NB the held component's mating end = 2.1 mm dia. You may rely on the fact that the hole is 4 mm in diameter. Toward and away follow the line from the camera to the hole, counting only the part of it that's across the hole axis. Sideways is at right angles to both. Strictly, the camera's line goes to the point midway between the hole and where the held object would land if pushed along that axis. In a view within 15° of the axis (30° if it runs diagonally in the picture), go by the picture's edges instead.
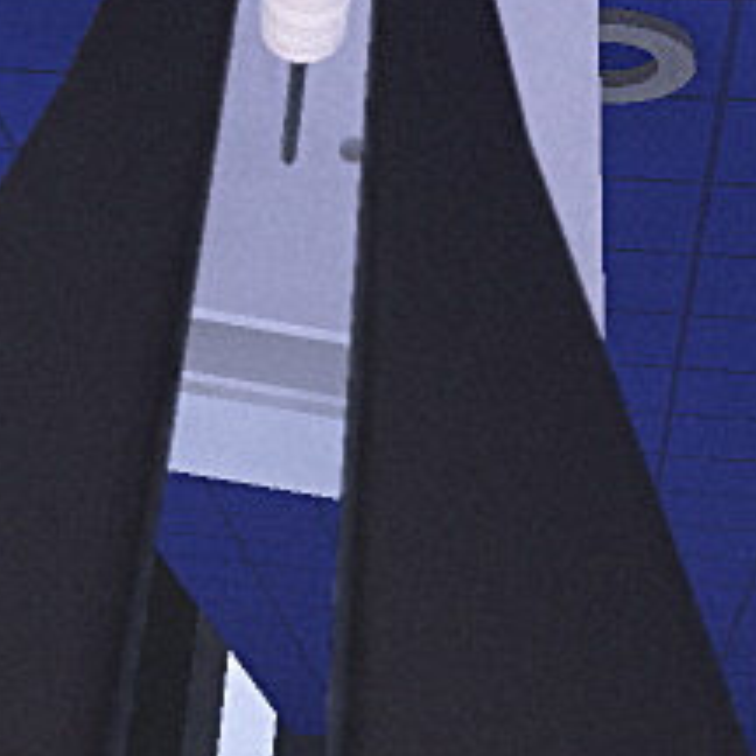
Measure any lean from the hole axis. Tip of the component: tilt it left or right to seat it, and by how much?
Left by 7°
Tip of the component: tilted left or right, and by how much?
Right by 7°
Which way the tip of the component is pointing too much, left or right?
It points too much to the right.
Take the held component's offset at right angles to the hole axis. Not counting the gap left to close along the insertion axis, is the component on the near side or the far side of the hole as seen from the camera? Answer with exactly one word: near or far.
near
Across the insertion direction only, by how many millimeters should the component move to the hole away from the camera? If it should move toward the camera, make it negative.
+7.8 mm
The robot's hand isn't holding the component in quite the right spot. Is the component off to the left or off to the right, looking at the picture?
It's off to the left.
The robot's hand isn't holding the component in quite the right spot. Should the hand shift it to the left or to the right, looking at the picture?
It should shift it to the right.
